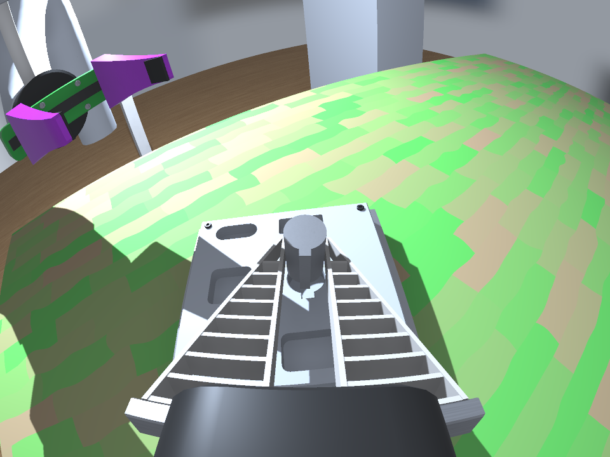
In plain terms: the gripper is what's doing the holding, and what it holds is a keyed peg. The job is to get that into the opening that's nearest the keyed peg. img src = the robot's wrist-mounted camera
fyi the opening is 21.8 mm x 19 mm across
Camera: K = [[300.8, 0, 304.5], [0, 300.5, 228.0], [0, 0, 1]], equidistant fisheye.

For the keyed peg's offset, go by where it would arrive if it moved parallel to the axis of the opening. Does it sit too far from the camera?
Yes.

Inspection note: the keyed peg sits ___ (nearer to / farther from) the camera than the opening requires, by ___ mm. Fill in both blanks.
Farther from, 1.3 mm

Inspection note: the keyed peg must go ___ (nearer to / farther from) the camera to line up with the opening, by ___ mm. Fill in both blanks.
Nearer to, 1.3 mm

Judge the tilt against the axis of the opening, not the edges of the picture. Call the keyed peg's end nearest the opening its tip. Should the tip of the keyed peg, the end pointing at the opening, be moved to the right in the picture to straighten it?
Yes

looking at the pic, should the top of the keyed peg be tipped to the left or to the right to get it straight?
left

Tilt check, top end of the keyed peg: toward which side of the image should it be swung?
Left

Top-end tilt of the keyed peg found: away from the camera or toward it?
The top end is tilted 10° toward the camera.

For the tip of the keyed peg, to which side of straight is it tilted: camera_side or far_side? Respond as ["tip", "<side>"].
["tip", "far_side"]

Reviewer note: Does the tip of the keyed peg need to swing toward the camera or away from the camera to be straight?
The tip needs to swing 10° toward the camera.

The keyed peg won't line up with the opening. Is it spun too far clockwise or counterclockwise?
It's spun 5° too far clockwise.

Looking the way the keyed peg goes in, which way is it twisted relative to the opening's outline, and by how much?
Clockwise, 5°

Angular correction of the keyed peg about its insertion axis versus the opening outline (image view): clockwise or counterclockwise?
counterclockwise
